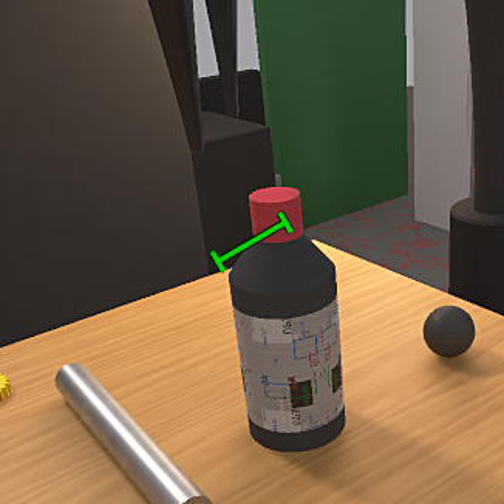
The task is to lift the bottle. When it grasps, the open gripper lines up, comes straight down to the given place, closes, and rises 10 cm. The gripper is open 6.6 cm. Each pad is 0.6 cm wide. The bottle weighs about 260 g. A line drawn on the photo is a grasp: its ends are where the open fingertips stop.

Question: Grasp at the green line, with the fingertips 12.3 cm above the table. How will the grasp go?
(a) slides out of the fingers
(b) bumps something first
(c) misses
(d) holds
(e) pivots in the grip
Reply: a
